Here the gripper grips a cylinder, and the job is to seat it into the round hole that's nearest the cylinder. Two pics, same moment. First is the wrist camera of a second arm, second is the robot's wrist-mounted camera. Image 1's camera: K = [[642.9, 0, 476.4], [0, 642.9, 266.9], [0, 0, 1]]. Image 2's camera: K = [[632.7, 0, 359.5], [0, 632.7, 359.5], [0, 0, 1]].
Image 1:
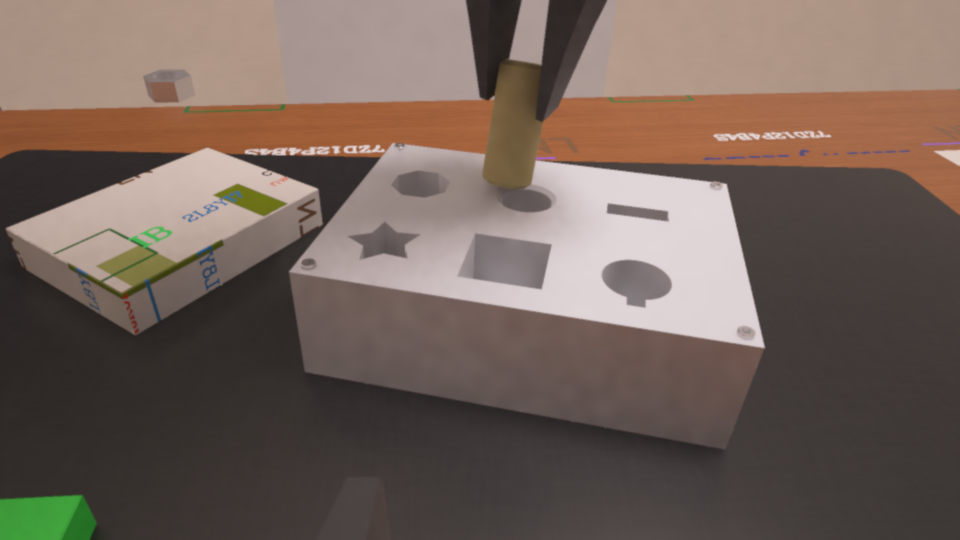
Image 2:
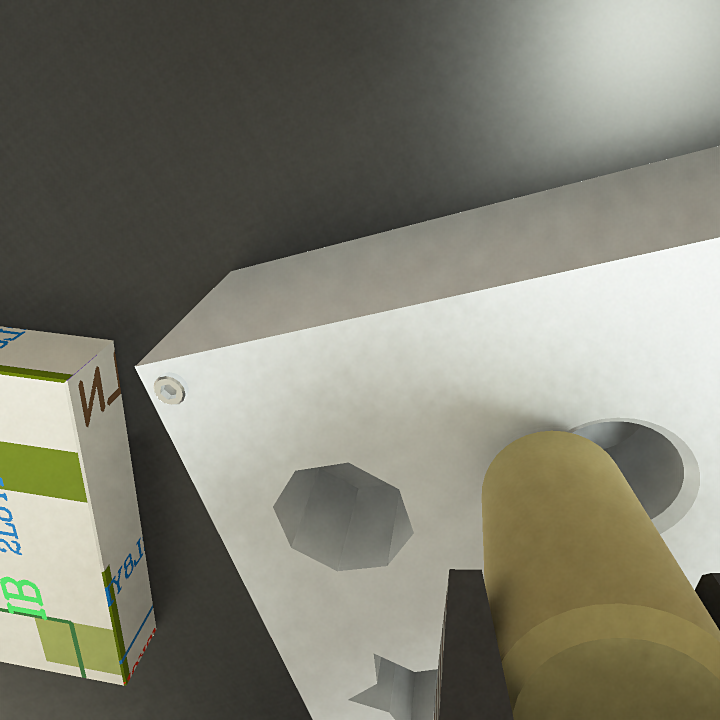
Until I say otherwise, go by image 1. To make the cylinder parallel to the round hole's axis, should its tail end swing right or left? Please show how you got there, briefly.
Tip at (506, 183)
50 mm back along its center line: (525, 73)
If it were straight, that would be at (513, 77)
The difference has a component of 11.5 px right
At about 2.31 px/mm, that's 11.5 / 2.31 = 5.0 mm
Its tail end leans asin(5.0 / 50) = 6° that way, so its tip points left
Answer: left
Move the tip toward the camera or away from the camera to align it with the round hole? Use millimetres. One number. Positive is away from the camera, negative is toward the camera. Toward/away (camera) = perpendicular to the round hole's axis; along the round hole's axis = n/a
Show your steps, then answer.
Image 1: tip at (506, 183), round hole at (526, 197)
Image 2: tip at (550, 492), round hole at (613, 485)
Let g be the gap along the axis, d the offset away from image 1's camera, and s the offset to the right in image 1
s ≈ -10.0 mm
In image 1 it looks 5.8 mm out along the axis: 0.88 g + 0.47 d + 0.01 s = 5.8
In image 2 it looks -0.8 mm out along the axis: 0.63 g - 0.77 d - 0.02 s = -0.8
Solving: g = 4.2 mm, d = 4.7 mm
Answer: -4.7
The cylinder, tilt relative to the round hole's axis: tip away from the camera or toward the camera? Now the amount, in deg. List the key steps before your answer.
If it were straight, the cylinder would be seen about 63° from end-on
It's seen about 78° from end-on
Its tail end leans 78 - 63 = 15° away from the camera, so its tip points toward the camera
Answer: toward, 15°
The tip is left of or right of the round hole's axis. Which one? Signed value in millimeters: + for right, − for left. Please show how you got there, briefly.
Tip at (506, 183), round hole at (526, 197)
Gap along the axis ≈ 4.1 mm
Pushed straight in, it lands at (505, 191)
Its miss has a component of 21.4 px left
Scale that way ≈ 2.13 px/mm
Offset = 21.4 / 2.13 = 10.0 mm
Answer: -10.0
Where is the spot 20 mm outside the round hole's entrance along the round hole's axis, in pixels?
(529, 158)
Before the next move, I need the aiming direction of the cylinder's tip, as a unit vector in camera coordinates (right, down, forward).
[-0.16, 0.93, 0.34]
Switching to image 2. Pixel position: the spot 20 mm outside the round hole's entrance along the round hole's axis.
(638, 570)
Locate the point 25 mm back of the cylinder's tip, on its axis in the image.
(573, 566)
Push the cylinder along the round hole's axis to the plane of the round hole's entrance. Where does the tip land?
(548, 477)
